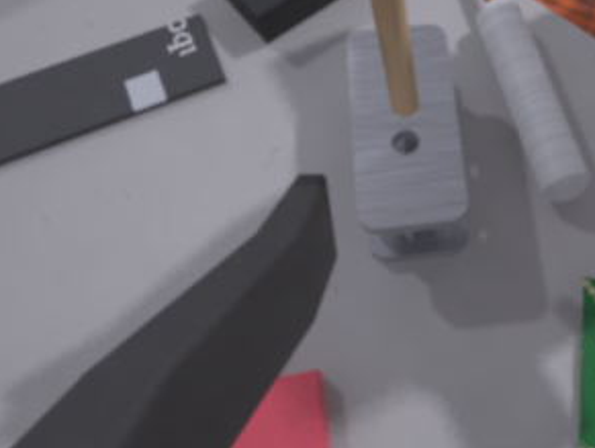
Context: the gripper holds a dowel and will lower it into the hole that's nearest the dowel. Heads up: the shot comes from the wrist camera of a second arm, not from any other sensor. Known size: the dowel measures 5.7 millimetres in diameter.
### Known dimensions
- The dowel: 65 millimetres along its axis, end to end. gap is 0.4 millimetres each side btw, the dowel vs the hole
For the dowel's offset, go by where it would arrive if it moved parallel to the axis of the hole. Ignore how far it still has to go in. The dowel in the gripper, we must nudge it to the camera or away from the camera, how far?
Away from the camera, 2 mm.

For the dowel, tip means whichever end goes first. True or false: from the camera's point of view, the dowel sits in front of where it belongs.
True

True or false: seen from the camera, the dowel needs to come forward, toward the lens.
False

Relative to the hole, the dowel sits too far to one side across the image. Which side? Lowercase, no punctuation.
right

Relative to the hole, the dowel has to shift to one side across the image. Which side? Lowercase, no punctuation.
left

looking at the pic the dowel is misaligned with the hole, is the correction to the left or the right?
to the left
